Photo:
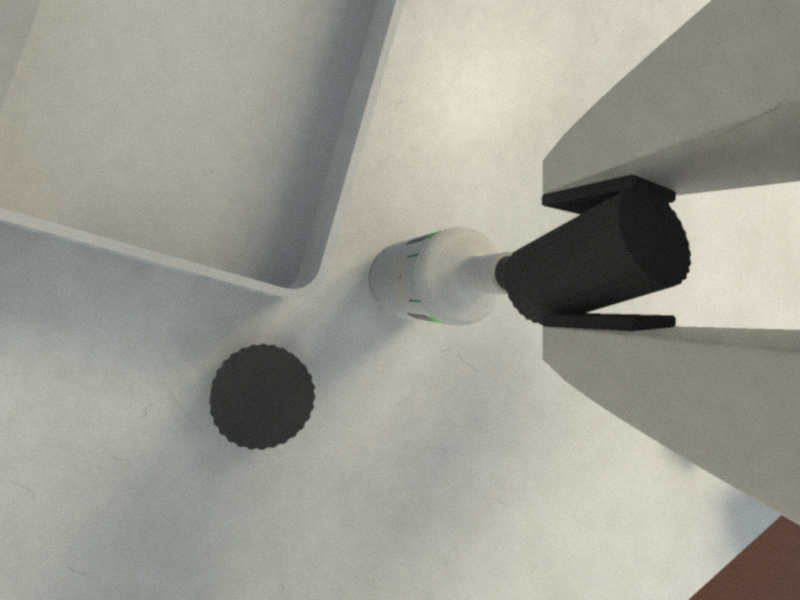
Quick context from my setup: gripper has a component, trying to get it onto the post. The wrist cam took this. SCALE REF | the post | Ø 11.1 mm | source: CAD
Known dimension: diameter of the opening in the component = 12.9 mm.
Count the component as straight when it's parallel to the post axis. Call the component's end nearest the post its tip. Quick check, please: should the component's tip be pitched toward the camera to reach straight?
No
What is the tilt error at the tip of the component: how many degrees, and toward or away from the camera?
5° toward the camera
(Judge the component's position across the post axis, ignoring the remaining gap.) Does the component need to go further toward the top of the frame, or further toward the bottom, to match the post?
Further toward the top
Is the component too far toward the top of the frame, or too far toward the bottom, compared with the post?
Too far toward the bottom
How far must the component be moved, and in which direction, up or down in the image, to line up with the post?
3.2 mm up
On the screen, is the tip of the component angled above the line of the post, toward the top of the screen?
No
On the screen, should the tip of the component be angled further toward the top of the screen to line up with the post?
Yes
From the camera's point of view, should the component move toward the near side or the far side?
Toward the far side.
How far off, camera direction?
1.1 mm too close to the camera.
